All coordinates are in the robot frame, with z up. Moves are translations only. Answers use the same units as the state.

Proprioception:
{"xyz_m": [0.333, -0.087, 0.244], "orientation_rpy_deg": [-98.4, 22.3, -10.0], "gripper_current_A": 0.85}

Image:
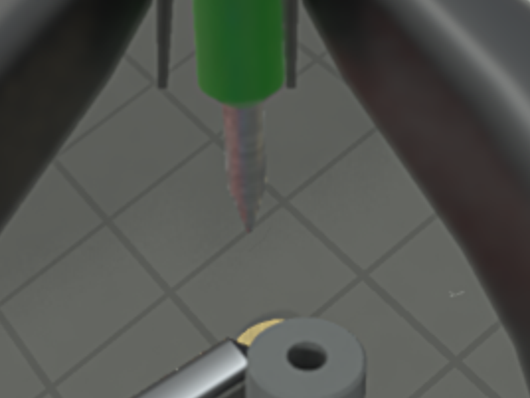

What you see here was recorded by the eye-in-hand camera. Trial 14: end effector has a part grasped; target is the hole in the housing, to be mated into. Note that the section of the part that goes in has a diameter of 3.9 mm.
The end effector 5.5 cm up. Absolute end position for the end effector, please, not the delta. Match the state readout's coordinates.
[0.333, -0.087, 0.299]
